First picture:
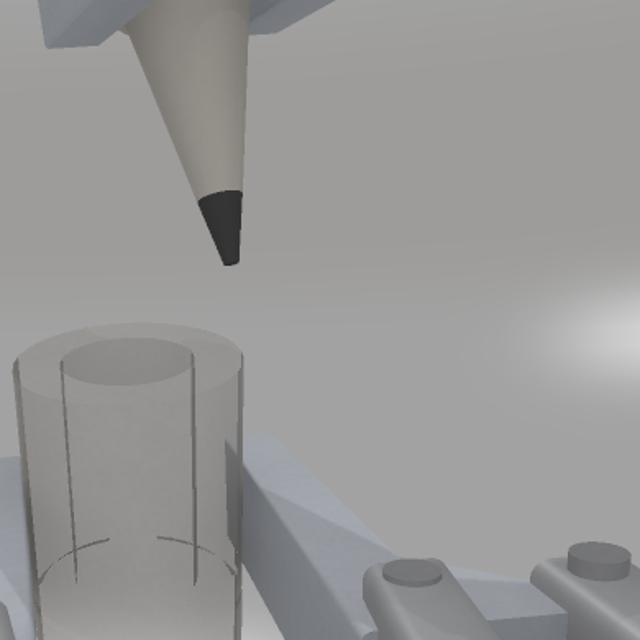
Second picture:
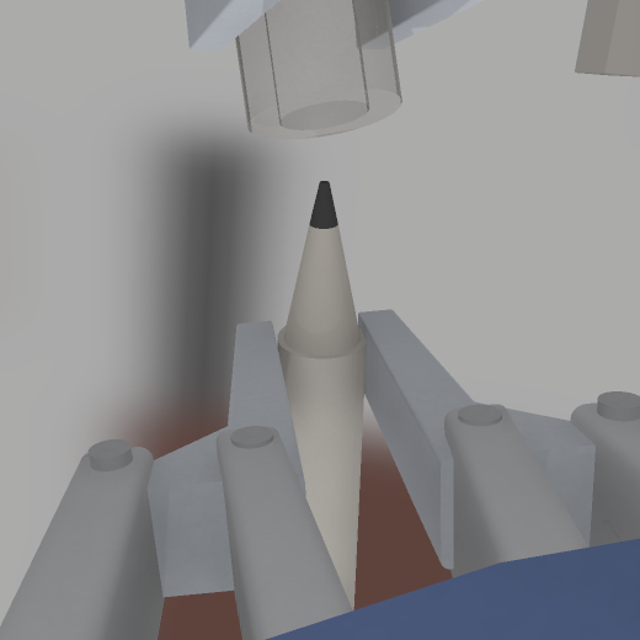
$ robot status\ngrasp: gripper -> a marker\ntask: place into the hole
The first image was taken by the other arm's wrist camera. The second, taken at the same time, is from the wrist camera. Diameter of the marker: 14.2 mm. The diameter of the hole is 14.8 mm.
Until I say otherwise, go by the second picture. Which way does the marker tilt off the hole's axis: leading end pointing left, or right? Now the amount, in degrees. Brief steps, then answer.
Leading end at [324, 182]
50 mm back along its center line: [319, 463]
If it were straight, that would be at [372, 525]
The difference has a component of 48.1 px left
At about 6.3 px/mm, that's 48.1 / 6.3 = 7.6 mm
Its tail end leans asin(7.6 / 50) = 9° that way, so its leading end points right
Answer: Right, 9 deg
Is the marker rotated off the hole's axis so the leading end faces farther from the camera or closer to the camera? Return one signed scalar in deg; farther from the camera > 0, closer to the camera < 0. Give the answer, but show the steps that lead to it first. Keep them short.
If it were straight, the marker would be seen about 79° from end-on
It's seen about 107° from end-on
Its tail end leans 107 - 79 = 28° farther from the camera, so its leading end points closer to the camera
Answer: -28
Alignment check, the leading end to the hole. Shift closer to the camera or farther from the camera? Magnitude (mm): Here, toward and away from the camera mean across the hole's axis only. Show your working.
The second picture: leading end at [324, 182], hole at [324, 116]
The first picture: leading end at [231, 263], hole at [126, 360]
Let g be the gap along the axis, d the offset away from the second picture's camera, and s the offset to the right in the second picture
s ≈ -1.4 mm
In the second picture it looks 9.0 mm out along the axis: 0.96 g + 0.27 d = 9.0
In the first picture it looks 10.1 mm across the axis (right is positive): -0.53 d - 0.85 s = 10.1
Solving: g = 14.1 mm, d = -16.8 mm
Answer: Farther, 16.8 mm
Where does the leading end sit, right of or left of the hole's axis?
Left
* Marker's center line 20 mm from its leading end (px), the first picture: [194, 56]
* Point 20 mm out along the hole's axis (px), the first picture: [118, 176]
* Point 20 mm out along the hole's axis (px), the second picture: [341, 237]
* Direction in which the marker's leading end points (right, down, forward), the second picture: [-0.02, -0.87, -0.50]
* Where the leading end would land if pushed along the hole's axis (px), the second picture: [311, 85]
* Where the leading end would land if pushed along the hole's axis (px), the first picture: [231, 403]
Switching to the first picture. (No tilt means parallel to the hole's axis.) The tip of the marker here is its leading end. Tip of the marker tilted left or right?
Right
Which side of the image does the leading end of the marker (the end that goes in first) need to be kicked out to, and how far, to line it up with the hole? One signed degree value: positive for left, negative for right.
8°
